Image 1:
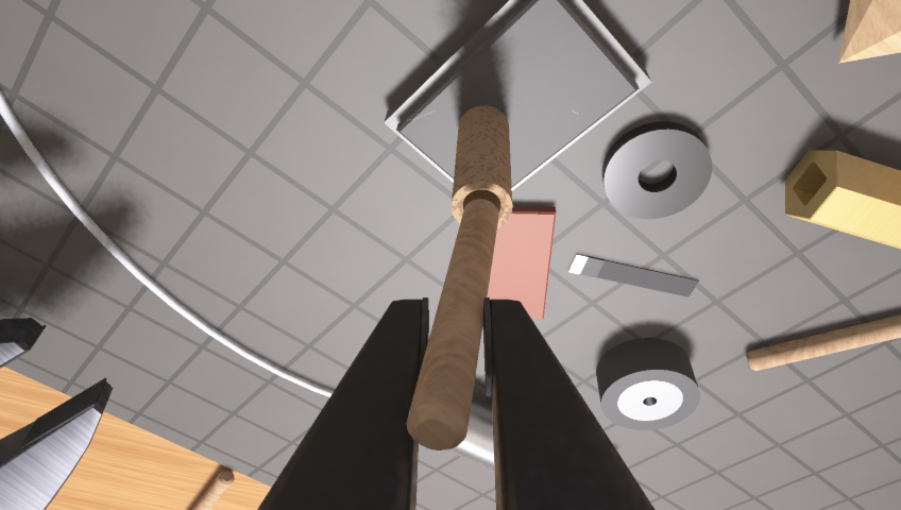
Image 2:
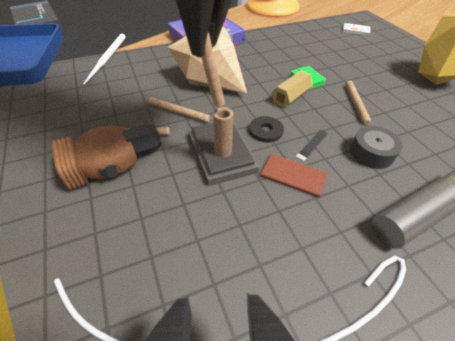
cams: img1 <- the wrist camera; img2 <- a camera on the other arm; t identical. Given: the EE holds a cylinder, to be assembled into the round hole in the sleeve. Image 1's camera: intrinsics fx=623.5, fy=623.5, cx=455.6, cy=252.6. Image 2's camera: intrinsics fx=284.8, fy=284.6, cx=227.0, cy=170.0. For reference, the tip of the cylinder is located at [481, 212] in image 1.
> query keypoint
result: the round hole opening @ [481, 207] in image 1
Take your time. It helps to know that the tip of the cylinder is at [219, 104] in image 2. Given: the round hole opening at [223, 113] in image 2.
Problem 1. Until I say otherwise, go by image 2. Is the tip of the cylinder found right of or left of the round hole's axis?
Left

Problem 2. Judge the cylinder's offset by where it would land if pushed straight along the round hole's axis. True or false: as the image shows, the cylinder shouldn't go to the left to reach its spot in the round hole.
True

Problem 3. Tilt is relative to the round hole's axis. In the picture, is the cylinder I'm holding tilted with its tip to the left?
No

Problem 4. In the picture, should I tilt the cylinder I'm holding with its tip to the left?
Yes

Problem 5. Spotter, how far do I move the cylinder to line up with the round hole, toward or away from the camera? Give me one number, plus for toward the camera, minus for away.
+1.2 mm

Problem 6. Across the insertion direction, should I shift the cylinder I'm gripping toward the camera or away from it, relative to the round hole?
I should shift it toward the camera.

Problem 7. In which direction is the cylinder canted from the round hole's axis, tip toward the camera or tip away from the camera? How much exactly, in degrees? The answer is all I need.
Toward, 1°
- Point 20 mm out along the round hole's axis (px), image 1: [480, 264]
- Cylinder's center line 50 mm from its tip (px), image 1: [451, 356]
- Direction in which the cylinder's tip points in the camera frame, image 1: [0.12, -0.47, 0.87]
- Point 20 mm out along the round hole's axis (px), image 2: [223, 88]
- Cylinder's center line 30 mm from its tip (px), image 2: [209, 64]
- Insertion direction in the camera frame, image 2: [-0.02, 0.65, 0.76]
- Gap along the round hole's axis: 6.2 mm
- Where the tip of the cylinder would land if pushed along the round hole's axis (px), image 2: [219, 112]
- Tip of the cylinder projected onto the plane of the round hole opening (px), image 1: [481, 196]
